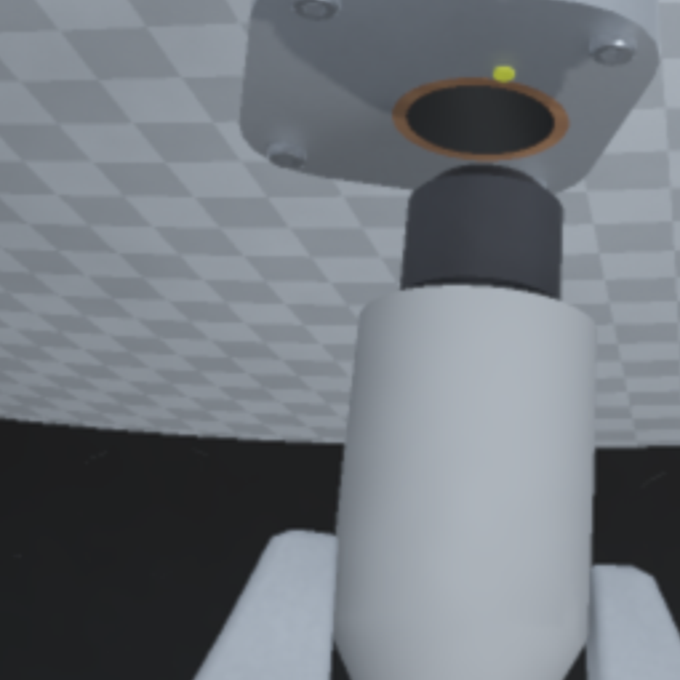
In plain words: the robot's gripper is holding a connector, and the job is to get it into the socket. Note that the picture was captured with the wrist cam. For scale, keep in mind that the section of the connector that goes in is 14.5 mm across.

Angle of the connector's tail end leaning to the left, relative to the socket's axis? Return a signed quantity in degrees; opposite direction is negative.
0.6
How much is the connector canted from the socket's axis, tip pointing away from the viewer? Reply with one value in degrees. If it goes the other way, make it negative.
1.2
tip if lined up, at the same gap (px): (475, 204)
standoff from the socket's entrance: 9.0 mm
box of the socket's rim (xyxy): [405, 84, 554, 154]
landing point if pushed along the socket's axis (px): (491, 104)
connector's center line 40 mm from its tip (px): (457, 620)
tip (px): (486, 188)
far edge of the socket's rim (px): (478, 154)
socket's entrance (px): (480, 121)
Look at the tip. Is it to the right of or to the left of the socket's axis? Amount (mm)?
right, 1.0 mm
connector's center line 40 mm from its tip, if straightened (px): (463, 621)
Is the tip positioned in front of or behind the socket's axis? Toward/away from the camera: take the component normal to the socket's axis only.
in front
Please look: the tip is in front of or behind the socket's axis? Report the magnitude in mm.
in front, 3.7 mm
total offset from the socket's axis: 3.9 mm
